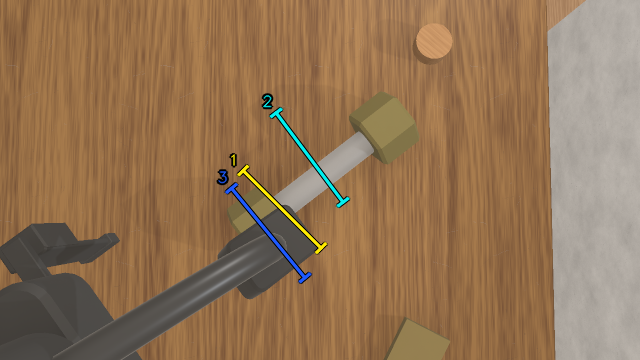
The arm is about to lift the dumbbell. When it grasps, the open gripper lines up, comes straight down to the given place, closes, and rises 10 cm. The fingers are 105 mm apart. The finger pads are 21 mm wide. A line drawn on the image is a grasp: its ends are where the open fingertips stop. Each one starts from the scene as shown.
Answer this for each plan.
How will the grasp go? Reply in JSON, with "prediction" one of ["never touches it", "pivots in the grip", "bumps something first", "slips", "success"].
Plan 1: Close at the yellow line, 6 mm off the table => {"prediction": "pivots in the grip"}
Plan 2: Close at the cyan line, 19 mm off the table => {"prediction": "success"}
